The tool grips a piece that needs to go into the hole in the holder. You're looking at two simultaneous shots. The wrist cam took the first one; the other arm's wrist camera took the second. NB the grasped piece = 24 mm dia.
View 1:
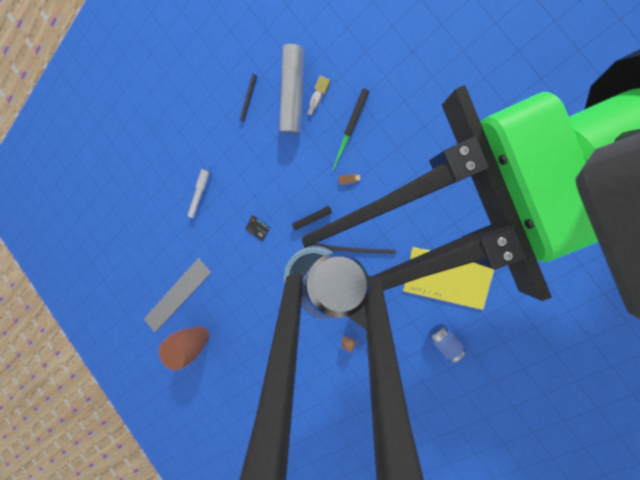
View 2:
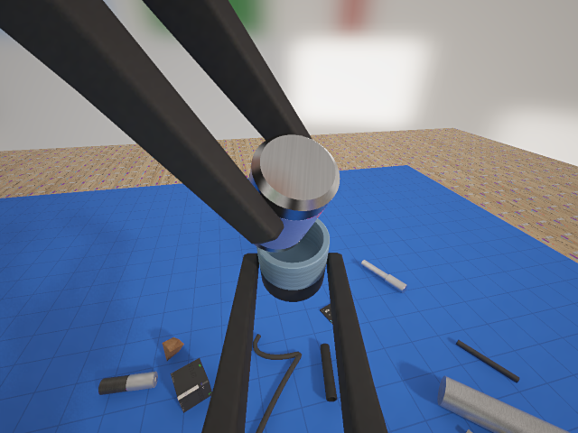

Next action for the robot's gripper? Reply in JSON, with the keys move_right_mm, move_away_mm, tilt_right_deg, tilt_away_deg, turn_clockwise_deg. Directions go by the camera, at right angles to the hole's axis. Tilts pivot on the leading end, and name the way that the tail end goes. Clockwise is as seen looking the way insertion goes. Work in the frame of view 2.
{"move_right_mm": 7.5, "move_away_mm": 1.9, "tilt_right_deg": -12, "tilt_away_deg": 19, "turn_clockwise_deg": 0}
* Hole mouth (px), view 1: [313, 277]
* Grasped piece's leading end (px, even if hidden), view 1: [322, 293]
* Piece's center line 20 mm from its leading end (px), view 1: [330, 289]
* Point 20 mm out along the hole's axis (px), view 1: [310, 286]
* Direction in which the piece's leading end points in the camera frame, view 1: [-0.16, 0.27, 0.95]
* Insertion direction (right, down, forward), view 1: [0.04, -0.07, 1.00]
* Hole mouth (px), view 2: [292, 236]
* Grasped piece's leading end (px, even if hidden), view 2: [273, 224]
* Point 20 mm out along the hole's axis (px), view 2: [292, 202]
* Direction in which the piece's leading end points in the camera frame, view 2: [-0.21, 0.41, 0.89]
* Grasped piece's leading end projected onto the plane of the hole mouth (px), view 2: [275, 240]
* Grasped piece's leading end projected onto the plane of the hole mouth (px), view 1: [323, 288]
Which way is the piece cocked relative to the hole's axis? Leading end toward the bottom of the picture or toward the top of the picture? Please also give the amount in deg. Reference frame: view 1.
19.5° down
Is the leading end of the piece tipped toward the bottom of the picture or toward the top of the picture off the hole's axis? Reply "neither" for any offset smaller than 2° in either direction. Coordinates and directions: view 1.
Down
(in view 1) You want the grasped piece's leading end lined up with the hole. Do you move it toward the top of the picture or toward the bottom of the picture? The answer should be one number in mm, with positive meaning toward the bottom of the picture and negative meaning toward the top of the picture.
-5.8
